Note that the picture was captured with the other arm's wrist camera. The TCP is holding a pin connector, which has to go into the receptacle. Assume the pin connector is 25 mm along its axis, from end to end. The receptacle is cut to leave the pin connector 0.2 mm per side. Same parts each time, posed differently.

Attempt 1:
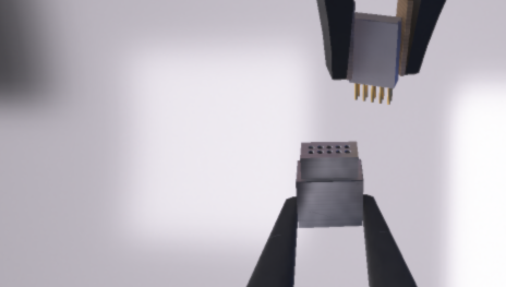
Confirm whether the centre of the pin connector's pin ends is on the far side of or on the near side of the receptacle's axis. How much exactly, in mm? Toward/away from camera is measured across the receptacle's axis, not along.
Far side, 17 mm
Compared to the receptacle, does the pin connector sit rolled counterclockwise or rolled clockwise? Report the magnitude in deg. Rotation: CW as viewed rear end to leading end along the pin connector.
Clockwise, 19 degrees
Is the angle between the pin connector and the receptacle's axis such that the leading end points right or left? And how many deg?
0 degrees
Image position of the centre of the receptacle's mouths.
(329, 149)
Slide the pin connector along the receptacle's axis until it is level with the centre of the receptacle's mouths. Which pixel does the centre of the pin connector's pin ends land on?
(372, 122)
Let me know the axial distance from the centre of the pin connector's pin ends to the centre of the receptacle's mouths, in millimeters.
8 mm

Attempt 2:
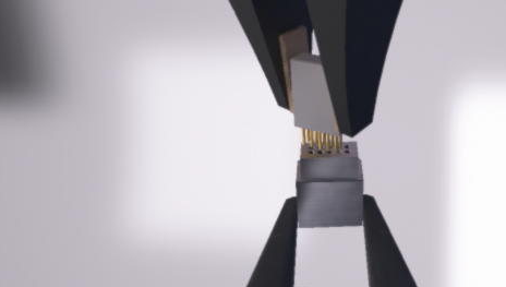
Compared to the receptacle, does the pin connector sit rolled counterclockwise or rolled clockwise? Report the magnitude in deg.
Clockwise, 27 degrees
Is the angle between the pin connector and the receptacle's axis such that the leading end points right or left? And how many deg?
0 degrees
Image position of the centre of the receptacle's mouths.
(329, 149)
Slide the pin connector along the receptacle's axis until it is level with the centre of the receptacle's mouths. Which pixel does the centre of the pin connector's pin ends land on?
(322, 149)
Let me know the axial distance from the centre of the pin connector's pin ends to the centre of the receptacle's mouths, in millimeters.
1 mm

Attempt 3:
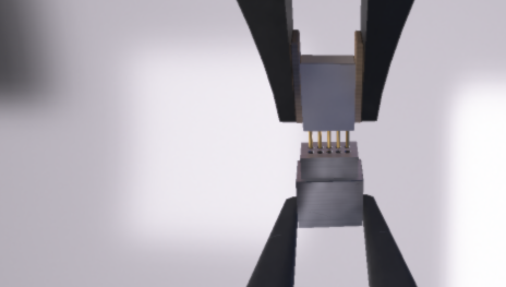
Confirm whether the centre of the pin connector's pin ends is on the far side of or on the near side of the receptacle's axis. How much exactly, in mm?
0 mm
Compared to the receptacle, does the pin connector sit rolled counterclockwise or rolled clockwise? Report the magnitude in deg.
0 degrees
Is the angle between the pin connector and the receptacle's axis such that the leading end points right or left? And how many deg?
0 degrees
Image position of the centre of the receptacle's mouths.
(329, 149)
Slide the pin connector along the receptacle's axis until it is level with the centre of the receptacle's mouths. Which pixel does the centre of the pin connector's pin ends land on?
(329, 149)
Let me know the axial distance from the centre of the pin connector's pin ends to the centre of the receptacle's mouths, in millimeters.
2 mm

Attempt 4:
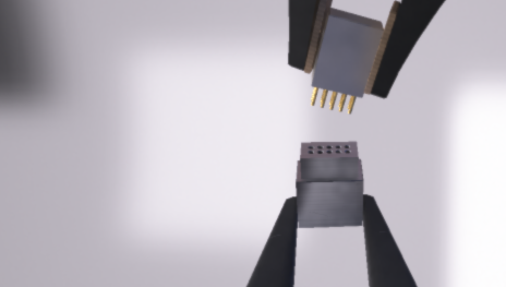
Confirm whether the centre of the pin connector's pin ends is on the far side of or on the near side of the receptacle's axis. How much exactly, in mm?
Far side, 1 mm
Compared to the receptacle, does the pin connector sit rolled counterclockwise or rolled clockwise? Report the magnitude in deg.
Counterclockwise, 1 degree
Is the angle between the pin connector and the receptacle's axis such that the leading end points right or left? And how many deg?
Left, 15 degrees
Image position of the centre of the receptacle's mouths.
(329, 149)
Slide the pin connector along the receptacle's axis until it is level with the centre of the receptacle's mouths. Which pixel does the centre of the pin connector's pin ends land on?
(331, 146)
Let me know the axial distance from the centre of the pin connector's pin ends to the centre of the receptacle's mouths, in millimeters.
13 mm

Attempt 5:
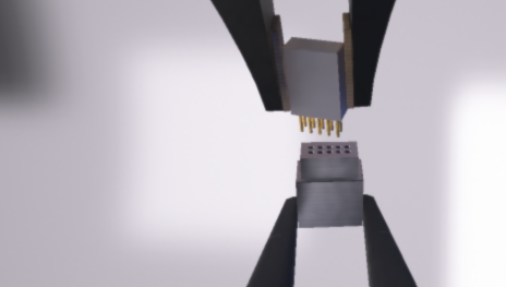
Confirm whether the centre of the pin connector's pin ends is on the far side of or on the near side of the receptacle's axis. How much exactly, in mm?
Near side, 1 mm
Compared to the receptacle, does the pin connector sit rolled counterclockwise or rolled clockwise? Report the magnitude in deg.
Clockwise, 19 degrees
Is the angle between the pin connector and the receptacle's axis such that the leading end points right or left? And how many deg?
Right, 3 degrees
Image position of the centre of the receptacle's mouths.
(329, 149)
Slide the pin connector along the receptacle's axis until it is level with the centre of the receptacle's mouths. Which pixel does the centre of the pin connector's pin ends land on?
(322, 152)
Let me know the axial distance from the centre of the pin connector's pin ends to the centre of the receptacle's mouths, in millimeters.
7 mm

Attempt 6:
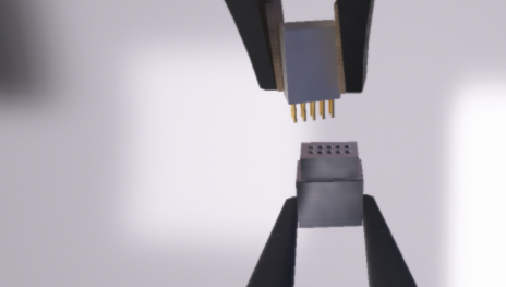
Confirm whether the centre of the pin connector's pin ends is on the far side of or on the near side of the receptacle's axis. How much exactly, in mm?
0 mm
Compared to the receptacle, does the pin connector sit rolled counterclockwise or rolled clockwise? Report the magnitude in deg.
Counterclockwise, 15 degrees
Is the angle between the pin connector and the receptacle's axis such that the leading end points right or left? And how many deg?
0 degrees
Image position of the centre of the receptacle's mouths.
(329, 149)
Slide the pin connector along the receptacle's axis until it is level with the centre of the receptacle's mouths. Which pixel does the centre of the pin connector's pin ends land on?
(314, 150)
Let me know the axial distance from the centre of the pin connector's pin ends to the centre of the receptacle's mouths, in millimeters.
10 mm

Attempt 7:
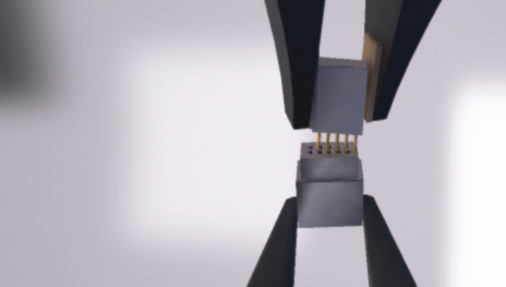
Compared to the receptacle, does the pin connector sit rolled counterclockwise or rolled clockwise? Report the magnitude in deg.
Clockwise, 4 degrees
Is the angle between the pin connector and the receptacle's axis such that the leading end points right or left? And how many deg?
Left, 3 degrees
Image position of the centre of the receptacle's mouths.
(329, 149)
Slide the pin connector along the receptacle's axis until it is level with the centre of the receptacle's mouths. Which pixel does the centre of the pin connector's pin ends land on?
(336, 149)
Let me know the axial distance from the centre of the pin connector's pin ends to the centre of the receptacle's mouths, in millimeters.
0 mm

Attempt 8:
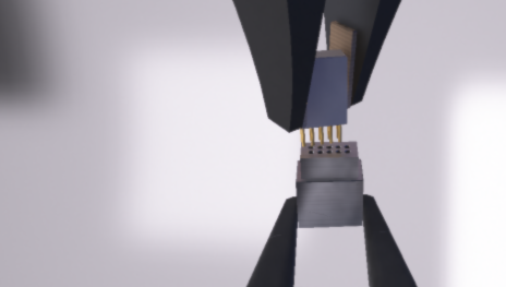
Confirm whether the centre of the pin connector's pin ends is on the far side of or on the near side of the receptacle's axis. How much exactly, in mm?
Far side, 1 mm
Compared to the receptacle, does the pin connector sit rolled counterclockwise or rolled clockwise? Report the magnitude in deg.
Counterclockwise, 11 degrees
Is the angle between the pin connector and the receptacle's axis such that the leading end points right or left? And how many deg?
Right, 1 degree
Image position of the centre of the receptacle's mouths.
(329, 149)
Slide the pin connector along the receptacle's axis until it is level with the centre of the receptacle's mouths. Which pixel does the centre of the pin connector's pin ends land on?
(321, 148)
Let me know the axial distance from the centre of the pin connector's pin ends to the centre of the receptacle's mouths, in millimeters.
2 mm
